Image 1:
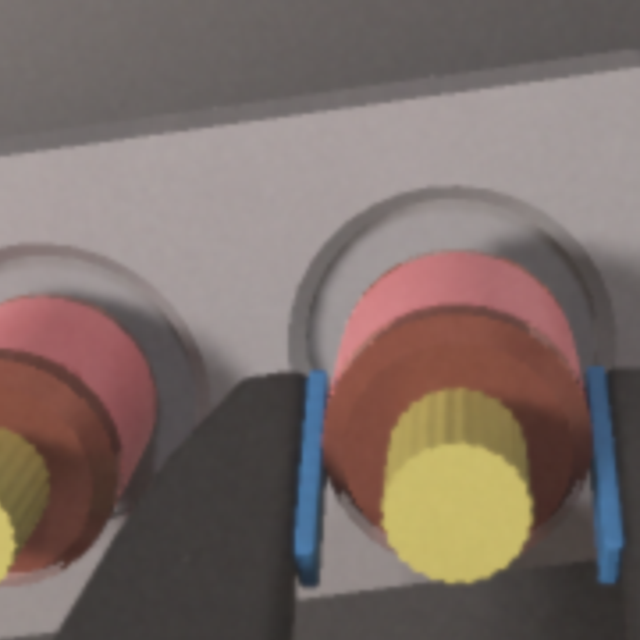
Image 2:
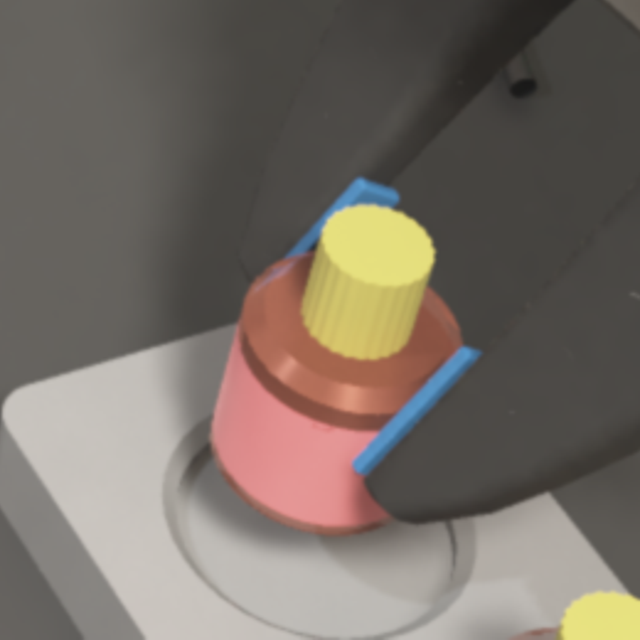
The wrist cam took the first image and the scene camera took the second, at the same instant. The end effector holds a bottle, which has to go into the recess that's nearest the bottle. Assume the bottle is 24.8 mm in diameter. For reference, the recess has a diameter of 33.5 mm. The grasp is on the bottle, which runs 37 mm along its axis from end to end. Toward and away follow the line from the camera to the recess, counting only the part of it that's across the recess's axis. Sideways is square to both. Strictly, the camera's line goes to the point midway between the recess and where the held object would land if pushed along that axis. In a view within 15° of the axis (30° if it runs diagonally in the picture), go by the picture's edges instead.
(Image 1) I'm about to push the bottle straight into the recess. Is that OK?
Yes. It's lined up and straight, so slide it straight in.
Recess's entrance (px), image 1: (452, 346)
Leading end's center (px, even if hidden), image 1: (457, 354)
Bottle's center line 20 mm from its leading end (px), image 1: (457, 429)
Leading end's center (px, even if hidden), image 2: (313, 463)
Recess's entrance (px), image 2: (318, 515)
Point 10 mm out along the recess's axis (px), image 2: (335, 460)
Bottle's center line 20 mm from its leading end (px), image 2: (347, 349)
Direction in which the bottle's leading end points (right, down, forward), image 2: [-0.05, 0.75, 0.66]
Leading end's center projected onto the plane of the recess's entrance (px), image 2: (297, 514)
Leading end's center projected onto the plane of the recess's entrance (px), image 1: (457, 325)
